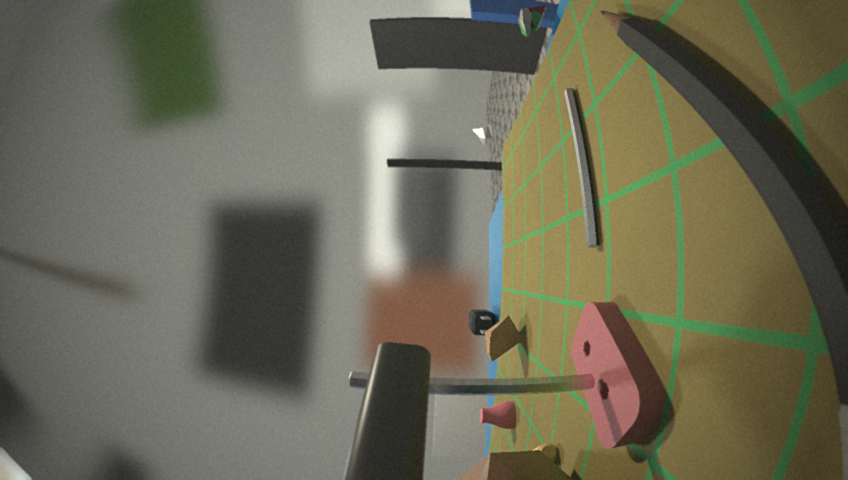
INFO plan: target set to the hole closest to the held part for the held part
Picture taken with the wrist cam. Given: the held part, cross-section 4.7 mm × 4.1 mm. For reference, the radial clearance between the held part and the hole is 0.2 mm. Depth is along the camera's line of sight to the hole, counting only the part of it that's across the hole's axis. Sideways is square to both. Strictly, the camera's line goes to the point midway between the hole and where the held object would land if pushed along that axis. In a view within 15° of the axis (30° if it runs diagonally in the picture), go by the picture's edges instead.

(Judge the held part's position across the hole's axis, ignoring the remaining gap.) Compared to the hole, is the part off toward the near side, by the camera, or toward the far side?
Toward the far side, 3 mm.

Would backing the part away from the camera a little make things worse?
Yes

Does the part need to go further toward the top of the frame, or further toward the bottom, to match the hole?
Further toward the bottom

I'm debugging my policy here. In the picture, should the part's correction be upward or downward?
Downward

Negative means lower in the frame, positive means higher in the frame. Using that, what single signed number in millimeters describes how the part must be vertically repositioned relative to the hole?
-3 mm
